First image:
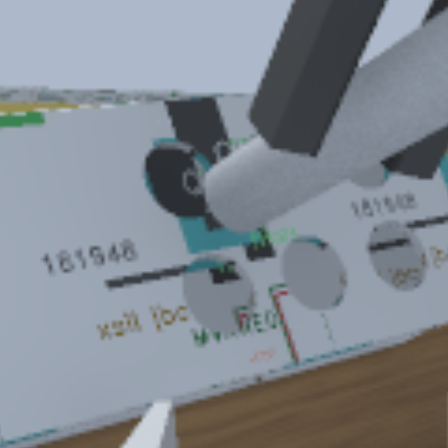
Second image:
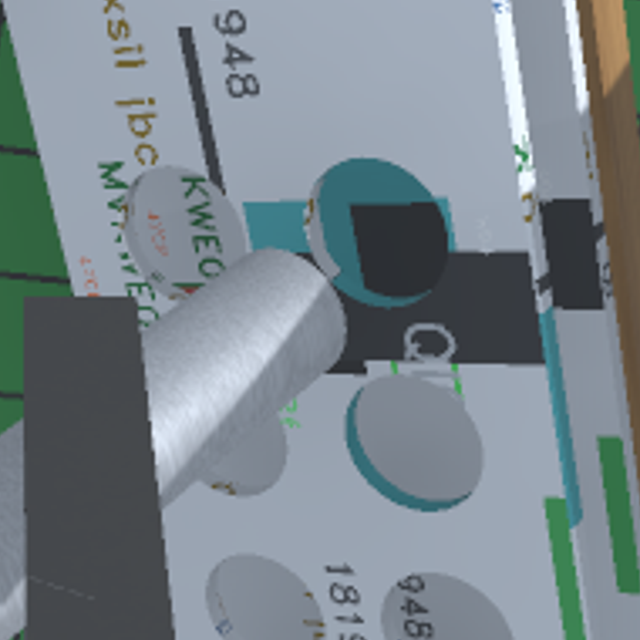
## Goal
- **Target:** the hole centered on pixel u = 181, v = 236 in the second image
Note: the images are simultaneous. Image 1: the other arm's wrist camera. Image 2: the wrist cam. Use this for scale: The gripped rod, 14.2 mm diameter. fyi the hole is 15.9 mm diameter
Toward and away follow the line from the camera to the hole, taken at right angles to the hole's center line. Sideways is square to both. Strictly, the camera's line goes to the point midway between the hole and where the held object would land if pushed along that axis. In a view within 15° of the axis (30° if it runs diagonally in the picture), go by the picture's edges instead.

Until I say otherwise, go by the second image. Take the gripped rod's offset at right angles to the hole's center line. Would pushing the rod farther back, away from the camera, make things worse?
No

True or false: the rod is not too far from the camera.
True
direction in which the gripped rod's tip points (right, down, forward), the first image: [-0.56, 0.20, 0.80]

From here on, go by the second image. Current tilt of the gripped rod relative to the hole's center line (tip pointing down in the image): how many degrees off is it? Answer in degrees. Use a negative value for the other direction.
0

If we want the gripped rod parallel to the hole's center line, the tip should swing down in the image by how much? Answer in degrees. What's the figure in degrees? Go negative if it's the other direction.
0
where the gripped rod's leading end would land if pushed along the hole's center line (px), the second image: (320,285)
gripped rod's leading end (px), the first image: (236,196)
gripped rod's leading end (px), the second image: (284,313)
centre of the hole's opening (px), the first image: (220,293)
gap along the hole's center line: 7.5 mm
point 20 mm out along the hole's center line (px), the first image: (275,257)

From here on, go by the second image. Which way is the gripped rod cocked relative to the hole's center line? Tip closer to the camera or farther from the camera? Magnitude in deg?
closer, 4°
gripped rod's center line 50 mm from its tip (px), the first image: (419,85)
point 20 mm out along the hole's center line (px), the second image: (76,309)
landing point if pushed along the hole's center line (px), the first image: (217,211)

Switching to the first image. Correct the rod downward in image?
Yes
